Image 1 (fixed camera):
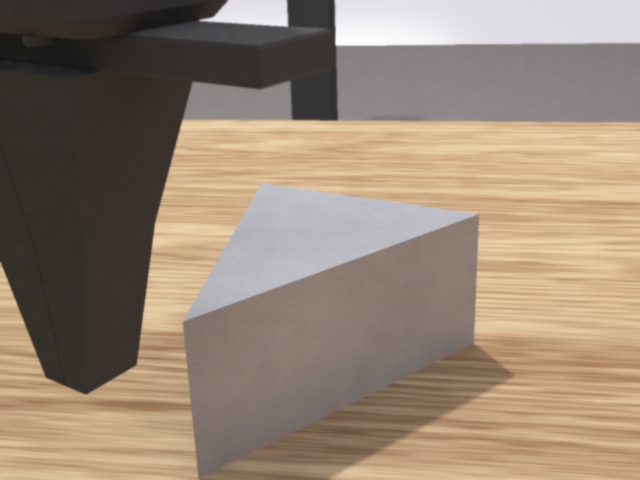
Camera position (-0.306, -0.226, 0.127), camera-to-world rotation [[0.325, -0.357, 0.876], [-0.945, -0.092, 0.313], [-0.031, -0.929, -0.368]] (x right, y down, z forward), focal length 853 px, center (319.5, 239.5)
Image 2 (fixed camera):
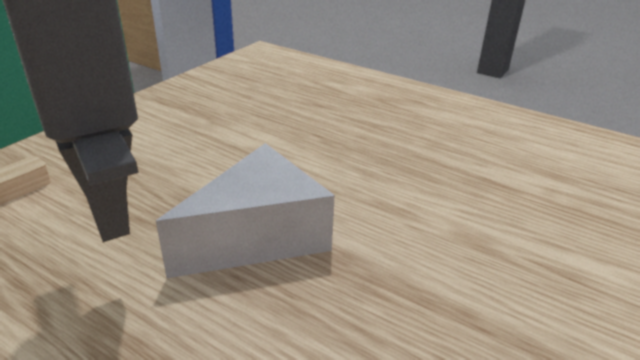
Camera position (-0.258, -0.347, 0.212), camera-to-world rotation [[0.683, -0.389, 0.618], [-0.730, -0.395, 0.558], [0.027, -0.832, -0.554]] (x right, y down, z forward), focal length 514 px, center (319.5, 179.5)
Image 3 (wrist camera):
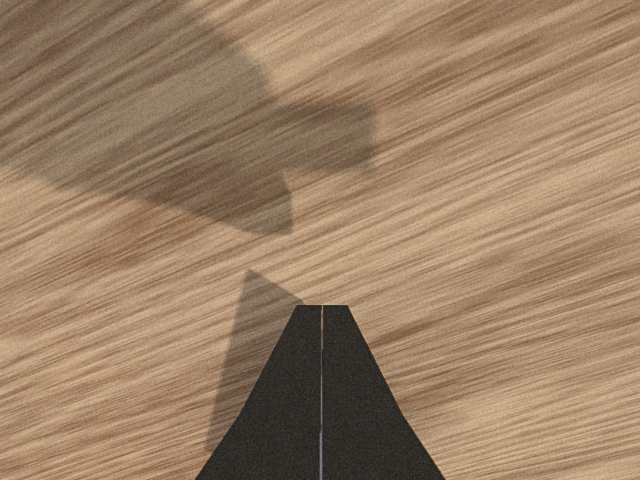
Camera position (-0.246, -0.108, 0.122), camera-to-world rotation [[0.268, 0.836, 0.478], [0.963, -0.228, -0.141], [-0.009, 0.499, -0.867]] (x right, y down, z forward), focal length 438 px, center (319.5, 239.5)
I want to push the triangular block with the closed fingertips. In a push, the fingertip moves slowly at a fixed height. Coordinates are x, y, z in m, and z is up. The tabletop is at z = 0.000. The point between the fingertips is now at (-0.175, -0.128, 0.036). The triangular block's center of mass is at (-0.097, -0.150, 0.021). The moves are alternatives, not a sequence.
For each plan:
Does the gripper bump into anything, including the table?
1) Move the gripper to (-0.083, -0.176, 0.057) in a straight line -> Yes.
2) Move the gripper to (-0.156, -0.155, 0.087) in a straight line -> No.
